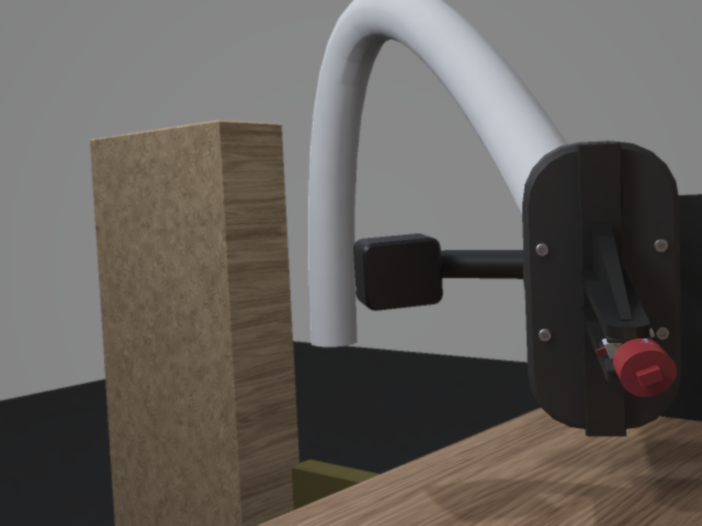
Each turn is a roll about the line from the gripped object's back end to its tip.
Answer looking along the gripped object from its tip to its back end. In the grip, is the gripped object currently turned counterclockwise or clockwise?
Counterclockwise
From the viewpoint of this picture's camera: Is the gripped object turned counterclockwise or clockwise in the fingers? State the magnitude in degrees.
Counterclockwise, 20 degrees
